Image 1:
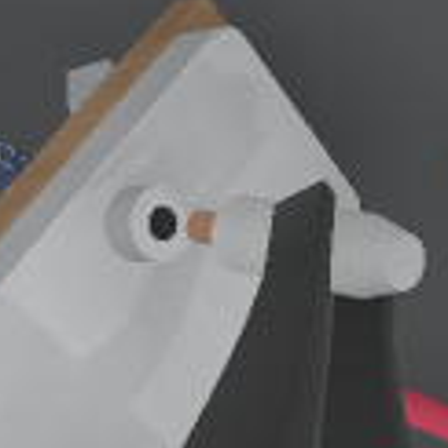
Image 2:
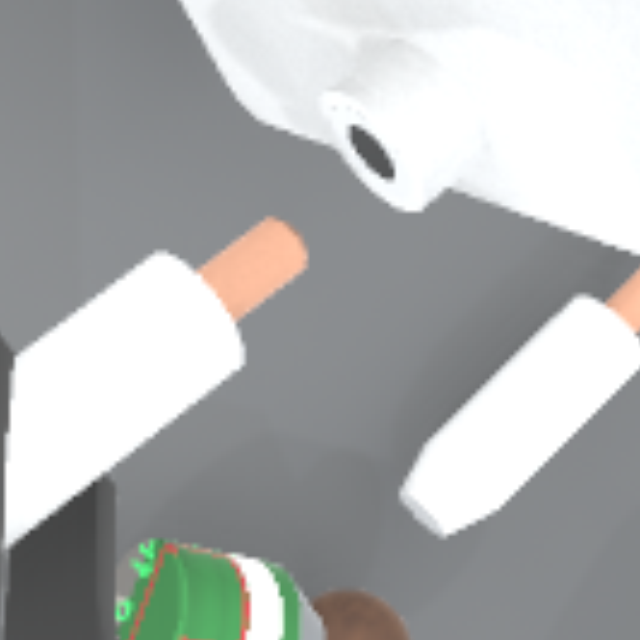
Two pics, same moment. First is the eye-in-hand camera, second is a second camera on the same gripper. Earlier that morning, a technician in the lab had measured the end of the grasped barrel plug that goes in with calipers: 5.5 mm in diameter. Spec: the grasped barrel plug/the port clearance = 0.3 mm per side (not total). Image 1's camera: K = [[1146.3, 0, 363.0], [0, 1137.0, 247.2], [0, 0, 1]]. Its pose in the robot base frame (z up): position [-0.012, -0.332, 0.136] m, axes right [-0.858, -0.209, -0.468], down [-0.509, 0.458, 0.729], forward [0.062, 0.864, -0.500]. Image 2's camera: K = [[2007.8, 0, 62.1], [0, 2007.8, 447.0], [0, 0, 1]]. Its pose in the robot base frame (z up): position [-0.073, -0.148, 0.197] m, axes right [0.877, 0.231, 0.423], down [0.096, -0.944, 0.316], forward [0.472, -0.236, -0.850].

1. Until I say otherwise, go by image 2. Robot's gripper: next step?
Tilt the grasped barrel plug's back end 2° down in the image and 7° away from the camera, pivoting on its tip. Move the grasped barrel plug 1.3 mm up in the image and 0.8 mm away from the camera. Then slide it straight in.
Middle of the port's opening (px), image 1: (162, 223)
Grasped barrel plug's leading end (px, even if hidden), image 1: (196, 225)
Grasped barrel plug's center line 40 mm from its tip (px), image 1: (380, 258)
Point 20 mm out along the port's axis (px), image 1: (240, 221)
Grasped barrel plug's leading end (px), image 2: (291, 238)
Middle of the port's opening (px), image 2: (371, 152)
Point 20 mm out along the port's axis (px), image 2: (200, 295)
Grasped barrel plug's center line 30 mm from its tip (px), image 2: (22, 443)
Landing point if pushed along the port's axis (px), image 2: (383, 161)
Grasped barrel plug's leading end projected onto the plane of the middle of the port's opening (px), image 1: (155, 226)
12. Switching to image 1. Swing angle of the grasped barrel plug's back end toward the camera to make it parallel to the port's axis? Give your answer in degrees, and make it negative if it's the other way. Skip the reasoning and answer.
1
